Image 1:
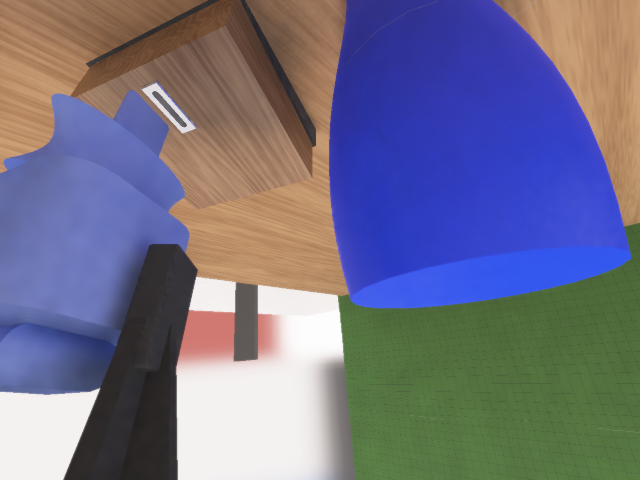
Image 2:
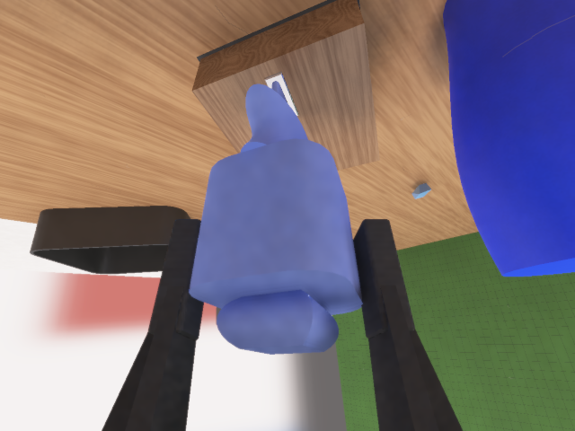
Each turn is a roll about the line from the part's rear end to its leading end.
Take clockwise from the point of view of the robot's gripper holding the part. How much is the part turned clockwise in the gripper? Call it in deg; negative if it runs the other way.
-21
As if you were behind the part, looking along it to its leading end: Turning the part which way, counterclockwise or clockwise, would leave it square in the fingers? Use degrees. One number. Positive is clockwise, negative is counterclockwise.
21
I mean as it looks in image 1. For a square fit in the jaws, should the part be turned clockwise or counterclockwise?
clockwise
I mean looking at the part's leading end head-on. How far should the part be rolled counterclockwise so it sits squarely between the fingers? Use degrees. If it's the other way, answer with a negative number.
21
